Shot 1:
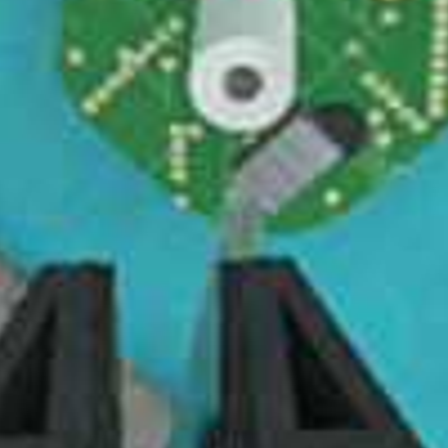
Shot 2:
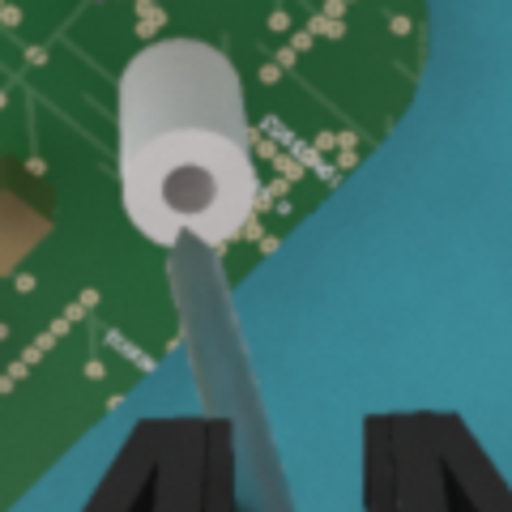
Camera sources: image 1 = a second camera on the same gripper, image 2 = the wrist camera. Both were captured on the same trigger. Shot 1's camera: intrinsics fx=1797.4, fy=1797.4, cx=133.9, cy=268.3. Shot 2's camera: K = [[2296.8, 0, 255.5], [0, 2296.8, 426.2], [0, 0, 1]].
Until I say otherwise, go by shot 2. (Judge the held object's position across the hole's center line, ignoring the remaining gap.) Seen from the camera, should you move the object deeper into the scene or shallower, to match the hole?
Deeper
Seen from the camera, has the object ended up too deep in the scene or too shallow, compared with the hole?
Too shallow
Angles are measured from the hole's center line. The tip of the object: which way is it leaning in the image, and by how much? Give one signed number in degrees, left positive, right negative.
5°
